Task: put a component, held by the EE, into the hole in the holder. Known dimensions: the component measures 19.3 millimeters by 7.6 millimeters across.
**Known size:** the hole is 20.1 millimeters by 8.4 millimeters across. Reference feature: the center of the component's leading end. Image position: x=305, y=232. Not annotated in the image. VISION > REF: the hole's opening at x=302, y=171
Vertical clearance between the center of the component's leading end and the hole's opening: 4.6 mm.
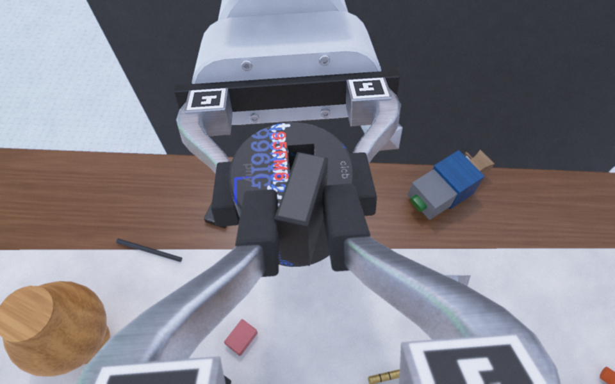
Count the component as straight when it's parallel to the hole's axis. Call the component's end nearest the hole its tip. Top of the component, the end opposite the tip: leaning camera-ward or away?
Away
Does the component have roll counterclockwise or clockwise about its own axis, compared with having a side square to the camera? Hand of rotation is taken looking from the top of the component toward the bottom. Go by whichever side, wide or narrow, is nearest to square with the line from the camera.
Clockwise
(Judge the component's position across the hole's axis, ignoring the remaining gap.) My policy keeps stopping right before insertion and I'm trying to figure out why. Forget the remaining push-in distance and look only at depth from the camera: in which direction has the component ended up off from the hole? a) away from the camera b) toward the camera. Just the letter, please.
b
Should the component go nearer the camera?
No
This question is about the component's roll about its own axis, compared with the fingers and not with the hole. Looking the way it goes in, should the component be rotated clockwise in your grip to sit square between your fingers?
No
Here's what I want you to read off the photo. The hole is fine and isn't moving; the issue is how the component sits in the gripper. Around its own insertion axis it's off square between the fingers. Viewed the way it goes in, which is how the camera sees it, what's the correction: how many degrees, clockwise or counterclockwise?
18 degrees counterclockwise
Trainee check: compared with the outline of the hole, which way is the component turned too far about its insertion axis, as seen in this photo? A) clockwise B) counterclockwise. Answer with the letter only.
A
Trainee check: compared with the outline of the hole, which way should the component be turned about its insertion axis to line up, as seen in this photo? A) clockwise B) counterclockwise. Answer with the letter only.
B
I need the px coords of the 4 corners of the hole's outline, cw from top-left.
x=287, y=145, x=314, y=143, x=319, y=200, x=290, y=202
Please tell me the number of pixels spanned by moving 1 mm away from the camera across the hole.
2.8
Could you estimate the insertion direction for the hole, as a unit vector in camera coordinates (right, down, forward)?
[0.02, 0.48, 0.88]
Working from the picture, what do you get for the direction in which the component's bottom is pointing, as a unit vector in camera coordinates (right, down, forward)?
[0.03, 0.56, 0.83]
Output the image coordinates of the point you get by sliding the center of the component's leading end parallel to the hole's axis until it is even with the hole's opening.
x=305, y=238
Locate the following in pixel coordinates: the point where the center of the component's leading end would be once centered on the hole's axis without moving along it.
x=302, y=163
